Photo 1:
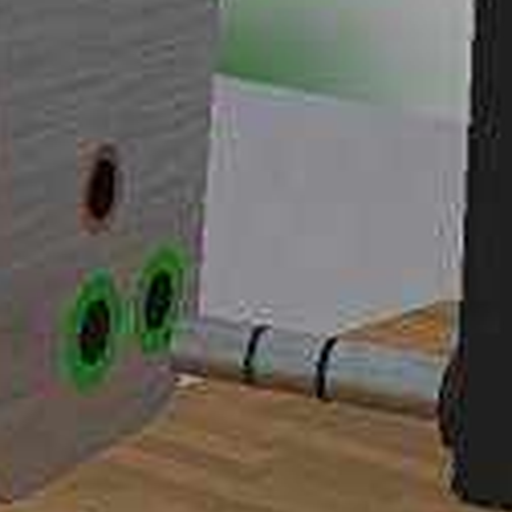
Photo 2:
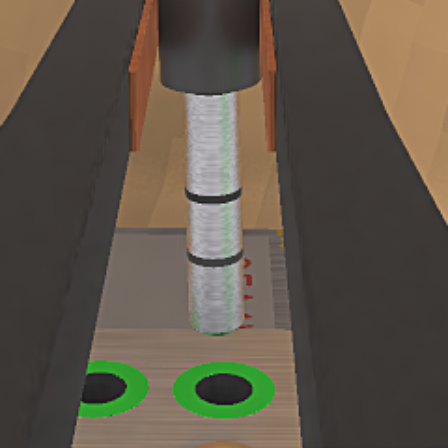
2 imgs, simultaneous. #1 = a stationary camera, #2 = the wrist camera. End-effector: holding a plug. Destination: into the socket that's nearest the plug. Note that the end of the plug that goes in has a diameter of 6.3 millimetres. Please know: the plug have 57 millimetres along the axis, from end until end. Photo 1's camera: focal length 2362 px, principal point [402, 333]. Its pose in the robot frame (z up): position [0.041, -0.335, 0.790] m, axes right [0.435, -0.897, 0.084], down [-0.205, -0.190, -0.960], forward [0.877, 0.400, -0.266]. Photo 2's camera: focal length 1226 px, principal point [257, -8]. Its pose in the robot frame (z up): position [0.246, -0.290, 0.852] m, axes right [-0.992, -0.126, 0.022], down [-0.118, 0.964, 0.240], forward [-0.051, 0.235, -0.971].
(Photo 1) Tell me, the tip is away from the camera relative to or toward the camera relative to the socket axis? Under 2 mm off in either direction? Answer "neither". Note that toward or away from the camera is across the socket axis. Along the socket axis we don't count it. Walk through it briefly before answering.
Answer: Photo 1: tip at [172, 341], socket at [94, 331]
Photo 2: tip at [217, 326], socket at [223, 389]
Let g be the gap along the axis, d the offset away from photo 1's camera, and s the offset downward in photo 1
s ≈ -0.5 mm
In photo 1 it looks 7.8 mm out along the axis: 0.9 g + 0.43 d = 7.8
In photo 2 it looks -0.9 mm across the axis (right is positive): -0.95 d + 0.3 s = -0.9
Solving: g = 8.3 mm, d = 0.8 mm
So: neither
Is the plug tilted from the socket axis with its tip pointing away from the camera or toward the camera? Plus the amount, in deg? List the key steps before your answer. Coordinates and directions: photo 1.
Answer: If it were straight, the plug would be seen about 67° from end-on
It's seen about 69° from end-on
Its back end leans 69 - 67 = 2° away from the camera, so its tip points toward the camera
So: Toward, 2°
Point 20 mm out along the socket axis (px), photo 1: [276, 365]
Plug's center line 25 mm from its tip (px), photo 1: [408, 383]
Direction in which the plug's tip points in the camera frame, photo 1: [-0.95, -0.17, 0.27]
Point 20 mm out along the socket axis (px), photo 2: [226, 231]
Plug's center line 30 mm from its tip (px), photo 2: [210, 78]
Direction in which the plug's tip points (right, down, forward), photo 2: [0.02, 0.97, 0.23]
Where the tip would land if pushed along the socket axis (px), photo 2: [215, 390]
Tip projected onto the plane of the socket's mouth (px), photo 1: [98, 327]
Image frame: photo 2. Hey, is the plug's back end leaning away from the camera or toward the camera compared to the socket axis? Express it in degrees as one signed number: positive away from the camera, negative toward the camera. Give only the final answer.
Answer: 0
